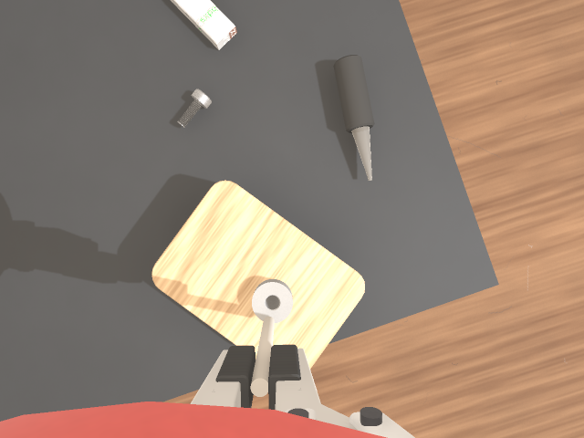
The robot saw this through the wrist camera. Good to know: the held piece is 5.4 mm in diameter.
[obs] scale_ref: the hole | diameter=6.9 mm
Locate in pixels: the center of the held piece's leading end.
(268, 322)
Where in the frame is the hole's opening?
(272, 302)
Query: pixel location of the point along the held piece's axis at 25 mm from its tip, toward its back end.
(266, 339)
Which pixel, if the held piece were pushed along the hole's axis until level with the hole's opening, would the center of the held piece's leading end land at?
(269, 321)
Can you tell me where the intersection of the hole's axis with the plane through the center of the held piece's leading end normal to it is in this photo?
(272, 303)
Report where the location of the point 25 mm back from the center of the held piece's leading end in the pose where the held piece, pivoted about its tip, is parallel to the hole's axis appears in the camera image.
(266, 339)
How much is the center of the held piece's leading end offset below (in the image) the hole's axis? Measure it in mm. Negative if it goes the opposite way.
9
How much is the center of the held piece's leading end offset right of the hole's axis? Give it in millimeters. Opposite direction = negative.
-2
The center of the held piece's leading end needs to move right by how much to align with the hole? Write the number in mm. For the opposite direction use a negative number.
2
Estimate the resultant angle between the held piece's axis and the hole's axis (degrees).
0 degrees
